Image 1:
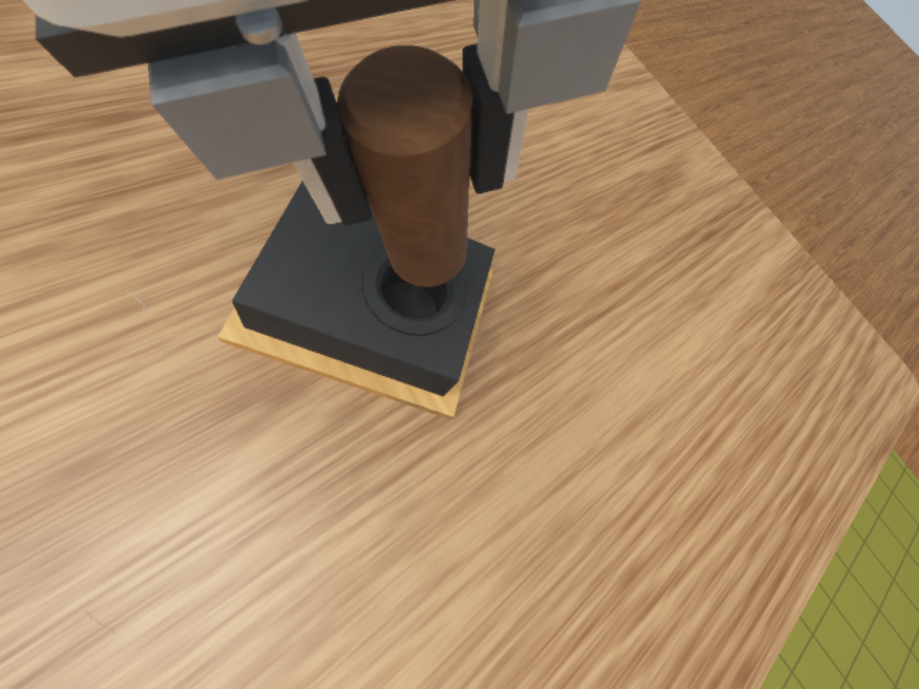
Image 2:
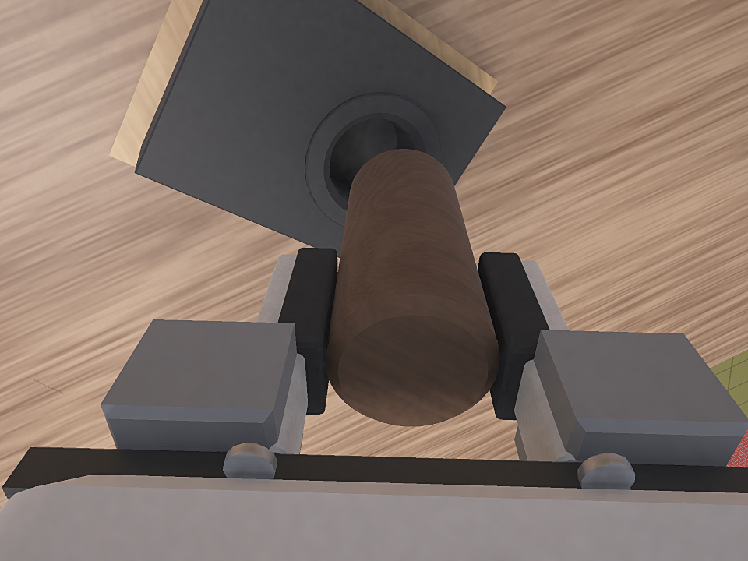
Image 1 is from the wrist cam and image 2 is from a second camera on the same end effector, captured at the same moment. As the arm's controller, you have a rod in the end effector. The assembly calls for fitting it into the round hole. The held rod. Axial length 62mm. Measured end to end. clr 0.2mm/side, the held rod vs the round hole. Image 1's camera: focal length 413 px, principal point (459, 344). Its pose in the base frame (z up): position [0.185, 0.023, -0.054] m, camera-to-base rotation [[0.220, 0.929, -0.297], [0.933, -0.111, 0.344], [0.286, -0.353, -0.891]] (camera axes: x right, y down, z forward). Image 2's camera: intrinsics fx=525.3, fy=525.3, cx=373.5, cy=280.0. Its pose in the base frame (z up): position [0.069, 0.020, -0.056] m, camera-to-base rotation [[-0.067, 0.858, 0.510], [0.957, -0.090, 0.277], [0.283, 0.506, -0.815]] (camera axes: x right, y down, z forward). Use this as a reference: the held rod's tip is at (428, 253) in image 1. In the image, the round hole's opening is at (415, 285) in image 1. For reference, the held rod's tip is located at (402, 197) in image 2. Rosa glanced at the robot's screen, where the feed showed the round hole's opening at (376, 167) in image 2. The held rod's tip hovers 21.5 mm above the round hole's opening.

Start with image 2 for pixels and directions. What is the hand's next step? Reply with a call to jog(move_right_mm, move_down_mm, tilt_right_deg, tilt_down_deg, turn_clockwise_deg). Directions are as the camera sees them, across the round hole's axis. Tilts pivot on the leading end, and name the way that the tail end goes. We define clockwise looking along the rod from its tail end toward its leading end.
jog(0.1, 0.0, 18, -1, 0)
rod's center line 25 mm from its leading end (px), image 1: (421, 208)
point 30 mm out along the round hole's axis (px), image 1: (434, 238)
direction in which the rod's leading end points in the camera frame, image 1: [0.00, 0.27, 0.96]
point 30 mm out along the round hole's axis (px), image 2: (414, 211)
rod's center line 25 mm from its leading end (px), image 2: (405, 248)
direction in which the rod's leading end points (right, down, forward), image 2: [0.02, -0.54, 0.84]
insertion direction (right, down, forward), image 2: [-0.28, -0.51, 0.81]
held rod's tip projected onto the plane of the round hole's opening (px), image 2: (376, 167)
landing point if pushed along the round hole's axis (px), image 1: (415, 285)

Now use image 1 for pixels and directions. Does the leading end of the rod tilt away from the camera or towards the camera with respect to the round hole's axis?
away
